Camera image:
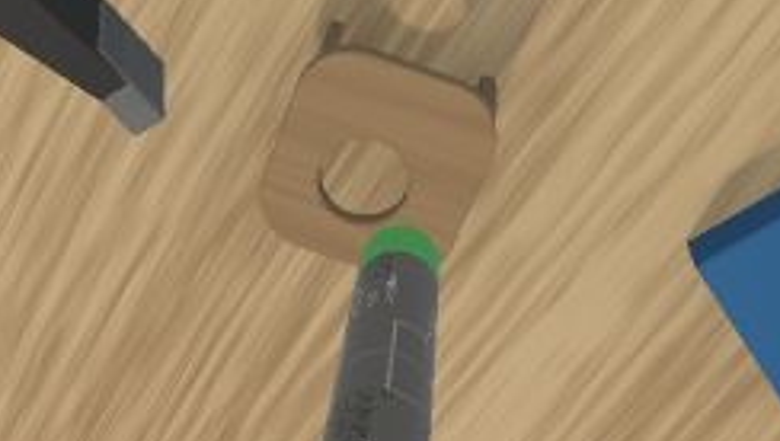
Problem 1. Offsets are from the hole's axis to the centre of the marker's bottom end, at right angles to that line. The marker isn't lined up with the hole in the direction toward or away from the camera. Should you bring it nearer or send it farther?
Nearer

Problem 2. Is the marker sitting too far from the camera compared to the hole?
Yes

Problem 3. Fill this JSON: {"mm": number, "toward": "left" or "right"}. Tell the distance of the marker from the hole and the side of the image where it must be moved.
{"mm": 9, "toward": "left"}

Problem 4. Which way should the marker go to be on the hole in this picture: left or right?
left

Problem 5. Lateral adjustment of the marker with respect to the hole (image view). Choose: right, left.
Left

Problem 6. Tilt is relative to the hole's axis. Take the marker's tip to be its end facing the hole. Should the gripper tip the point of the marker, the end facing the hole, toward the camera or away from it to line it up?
Toward the camera

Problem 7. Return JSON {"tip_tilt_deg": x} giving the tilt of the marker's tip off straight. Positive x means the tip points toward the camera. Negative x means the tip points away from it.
{"tip_tilt_deg": -6}
